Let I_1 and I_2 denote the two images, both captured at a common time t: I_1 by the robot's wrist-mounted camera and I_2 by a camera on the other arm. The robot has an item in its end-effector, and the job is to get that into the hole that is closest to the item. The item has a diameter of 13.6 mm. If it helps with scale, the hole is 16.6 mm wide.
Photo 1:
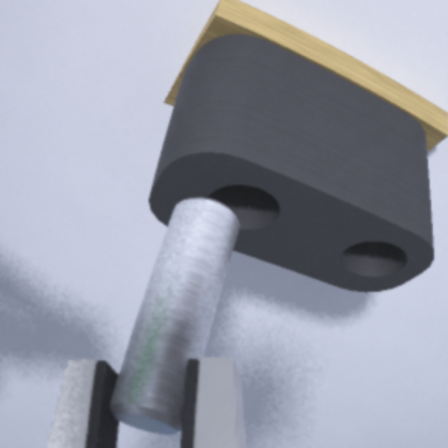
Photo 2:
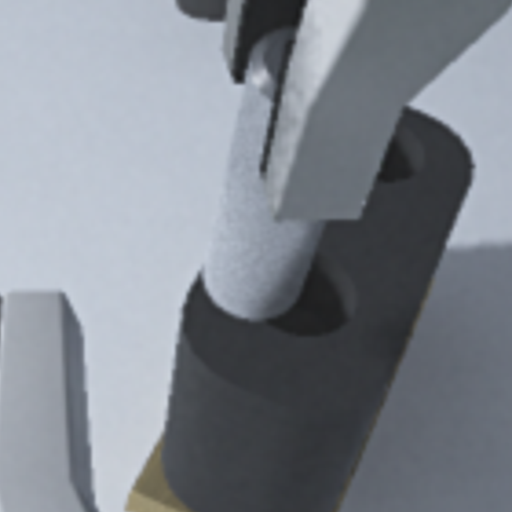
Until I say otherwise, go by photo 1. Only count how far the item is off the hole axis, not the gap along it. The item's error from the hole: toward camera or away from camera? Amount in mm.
Toward camera, 8.5 mm.
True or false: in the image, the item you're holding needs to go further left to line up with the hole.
False
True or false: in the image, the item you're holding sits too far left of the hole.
True
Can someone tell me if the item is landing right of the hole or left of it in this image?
It's landing left of it.
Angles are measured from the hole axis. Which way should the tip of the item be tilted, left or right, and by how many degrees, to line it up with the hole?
Left, 7 degrees
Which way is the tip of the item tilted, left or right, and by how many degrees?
Right, 7 degrees
